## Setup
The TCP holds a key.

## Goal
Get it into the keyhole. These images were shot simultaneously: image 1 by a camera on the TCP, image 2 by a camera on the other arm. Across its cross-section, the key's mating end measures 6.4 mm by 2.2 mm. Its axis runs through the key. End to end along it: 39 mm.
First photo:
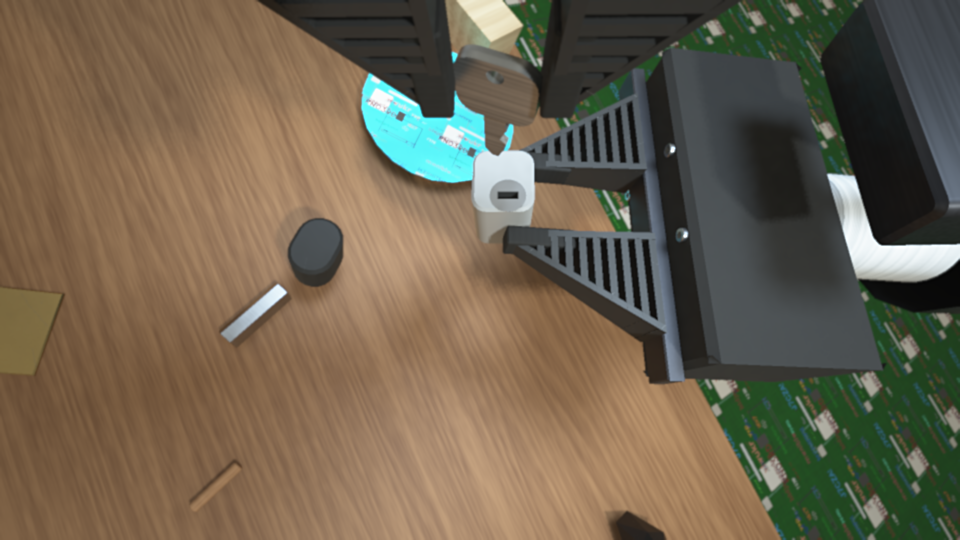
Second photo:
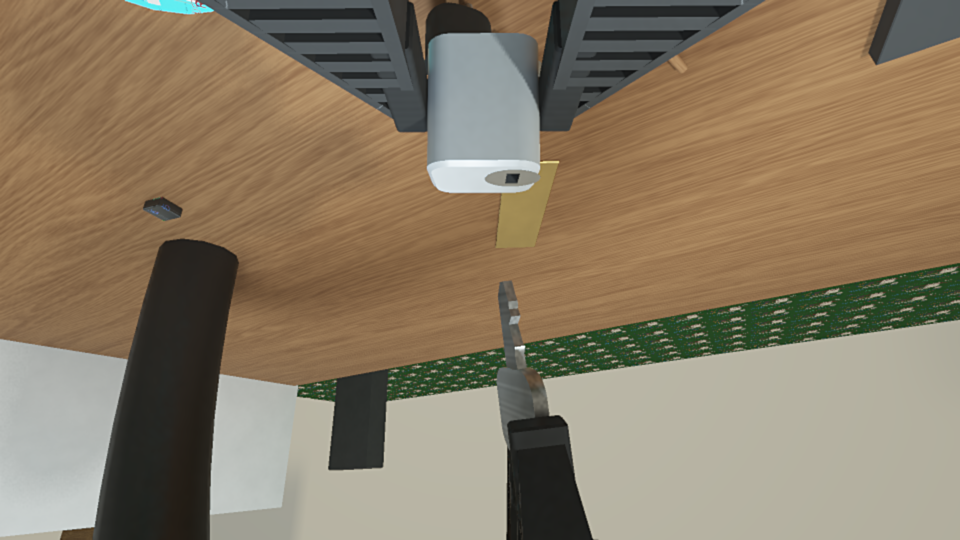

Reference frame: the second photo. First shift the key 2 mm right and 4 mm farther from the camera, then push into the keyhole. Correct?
No. That move goes the wrong way. Swing the key's rear end 7 deg left, pivoting on its tip. Roll it 20 deg counterclockwise, as seen from its rear end. Move the key 2 mm right and 4 mm closer to the camera. Then push it straight in.
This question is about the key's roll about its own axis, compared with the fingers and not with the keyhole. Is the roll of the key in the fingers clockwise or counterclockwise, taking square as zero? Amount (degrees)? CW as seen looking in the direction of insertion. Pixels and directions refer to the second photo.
20 deg clockwise
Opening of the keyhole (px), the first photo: (507, 195)
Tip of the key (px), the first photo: (496, 152)
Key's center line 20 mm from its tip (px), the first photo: (497, 112)
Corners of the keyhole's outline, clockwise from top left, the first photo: (497, 191), (518, 191), (518, 199), (497, 199)
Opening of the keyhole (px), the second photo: (512, 178)
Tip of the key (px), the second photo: (505, 281)
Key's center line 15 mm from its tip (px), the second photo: (514, 348)
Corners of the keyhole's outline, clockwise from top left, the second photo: (506, 173), (520, 173), (517, 183), (504, 183)
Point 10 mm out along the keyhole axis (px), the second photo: (512, 222)
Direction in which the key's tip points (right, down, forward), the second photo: [-0.12, -0.99, 0.11]
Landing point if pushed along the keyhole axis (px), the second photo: (505, 183)
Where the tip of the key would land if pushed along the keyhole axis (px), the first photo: (497, 191)
